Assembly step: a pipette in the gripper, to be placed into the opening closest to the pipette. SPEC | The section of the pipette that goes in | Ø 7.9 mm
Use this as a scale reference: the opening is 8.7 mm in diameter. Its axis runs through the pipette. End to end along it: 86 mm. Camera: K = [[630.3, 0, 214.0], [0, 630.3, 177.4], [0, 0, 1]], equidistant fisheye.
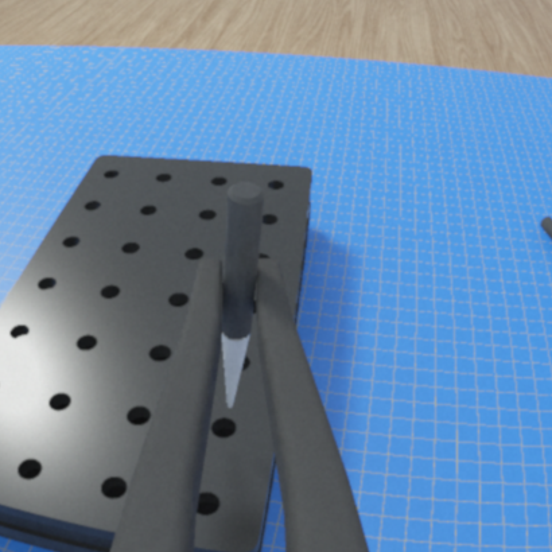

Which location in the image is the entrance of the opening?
(223, 427)

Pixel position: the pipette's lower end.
(229, 405)

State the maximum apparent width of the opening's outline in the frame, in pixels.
26 px

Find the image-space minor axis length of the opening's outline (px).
20 px

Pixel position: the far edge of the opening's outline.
(223, 417)

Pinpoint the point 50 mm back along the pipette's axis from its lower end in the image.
(238, 299)

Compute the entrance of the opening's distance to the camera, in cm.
21.9 cm

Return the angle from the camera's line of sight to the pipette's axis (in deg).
34°

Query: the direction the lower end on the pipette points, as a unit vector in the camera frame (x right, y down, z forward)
[-0.03, 0.81, 0.58]

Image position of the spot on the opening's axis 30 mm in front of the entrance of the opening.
(219, 372)

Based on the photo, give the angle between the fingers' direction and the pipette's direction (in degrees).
82°

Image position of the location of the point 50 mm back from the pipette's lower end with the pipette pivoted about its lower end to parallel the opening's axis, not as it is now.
(223, 293)

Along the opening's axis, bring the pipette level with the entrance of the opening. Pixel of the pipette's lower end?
(231, 431)

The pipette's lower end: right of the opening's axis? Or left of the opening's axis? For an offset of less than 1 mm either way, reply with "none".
right

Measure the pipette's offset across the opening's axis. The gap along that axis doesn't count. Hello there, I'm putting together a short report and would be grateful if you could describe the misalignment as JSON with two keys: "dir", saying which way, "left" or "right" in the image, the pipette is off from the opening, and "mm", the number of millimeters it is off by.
{"dir": "right", "mm": 2.5}

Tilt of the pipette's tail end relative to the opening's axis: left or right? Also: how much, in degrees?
right, 4°

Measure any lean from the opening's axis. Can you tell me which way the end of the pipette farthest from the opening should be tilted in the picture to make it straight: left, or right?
Left

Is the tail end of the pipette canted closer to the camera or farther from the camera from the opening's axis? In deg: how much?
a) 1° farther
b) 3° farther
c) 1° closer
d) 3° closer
d

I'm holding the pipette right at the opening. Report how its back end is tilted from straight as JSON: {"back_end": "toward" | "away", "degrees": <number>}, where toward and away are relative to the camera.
{"back_end": "toward", "degrees": 3}

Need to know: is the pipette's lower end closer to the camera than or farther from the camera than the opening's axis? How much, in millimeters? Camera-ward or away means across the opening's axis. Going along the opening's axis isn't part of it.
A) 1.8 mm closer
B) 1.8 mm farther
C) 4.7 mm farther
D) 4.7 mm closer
A

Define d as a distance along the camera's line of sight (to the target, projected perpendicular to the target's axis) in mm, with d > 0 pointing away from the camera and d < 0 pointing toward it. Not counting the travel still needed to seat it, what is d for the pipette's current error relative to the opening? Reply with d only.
-1.8
